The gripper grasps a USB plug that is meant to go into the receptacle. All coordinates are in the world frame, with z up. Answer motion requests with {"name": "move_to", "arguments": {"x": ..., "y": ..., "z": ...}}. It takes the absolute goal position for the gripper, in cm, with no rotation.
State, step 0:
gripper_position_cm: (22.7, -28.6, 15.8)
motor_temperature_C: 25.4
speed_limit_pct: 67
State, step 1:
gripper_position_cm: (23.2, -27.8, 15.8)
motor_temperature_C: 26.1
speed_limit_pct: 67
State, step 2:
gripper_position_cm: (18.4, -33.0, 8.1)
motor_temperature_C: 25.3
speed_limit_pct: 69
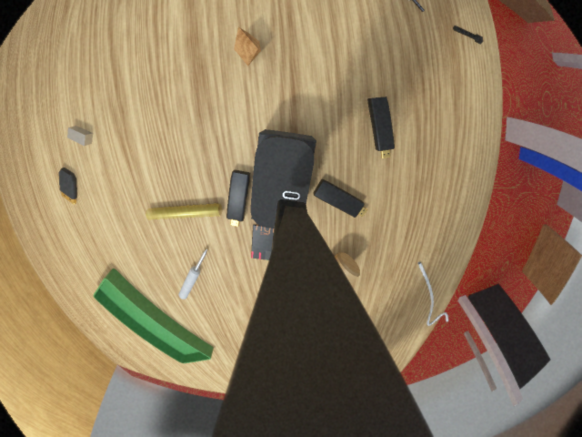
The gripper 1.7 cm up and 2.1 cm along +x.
{"name": "move_to", "arguments": {"x": 20.5, "y": -33.0, "z": 9.8}}

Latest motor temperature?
25.3 C

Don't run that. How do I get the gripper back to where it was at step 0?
{"name": "move_to", "arguments": {"x": 22.7, "y": -28.6, "z": 15.8}}
